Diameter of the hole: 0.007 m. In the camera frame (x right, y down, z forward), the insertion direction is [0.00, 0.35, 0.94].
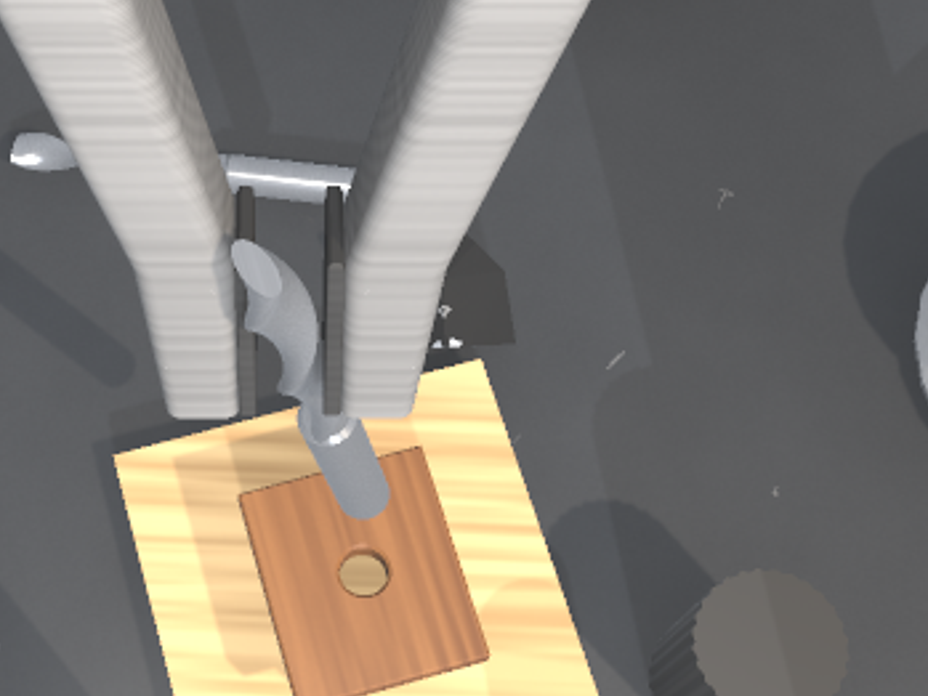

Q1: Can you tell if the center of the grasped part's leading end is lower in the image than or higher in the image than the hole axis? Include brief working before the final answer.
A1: Bottom at (364, 495), hole at (363, 570)
Gap along the axis ≈ 31.1 mm
Pushed straight in, it lands at (355, 559)
Its miss has a component of 11.2 px up in the image
Scale that way ≈ 6.78 px/mm
Offset = 11.2 / 6.78 = 1.7 mm
Answer: Higher
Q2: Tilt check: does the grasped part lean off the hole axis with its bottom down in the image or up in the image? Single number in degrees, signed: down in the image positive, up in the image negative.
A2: 0
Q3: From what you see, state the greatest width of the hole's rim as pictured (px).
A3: 49
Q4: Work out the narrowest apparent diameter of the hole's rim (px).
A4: 47
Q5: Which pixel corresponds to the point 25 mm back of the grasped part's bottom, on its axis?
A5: (333, 430)
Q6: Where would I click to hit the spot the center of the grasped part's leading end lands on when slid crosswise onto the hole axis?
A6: (374, 508)
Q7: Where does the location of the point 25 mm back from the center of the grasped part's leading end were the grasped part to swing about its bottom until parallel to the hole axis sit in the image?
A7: (373, 428)
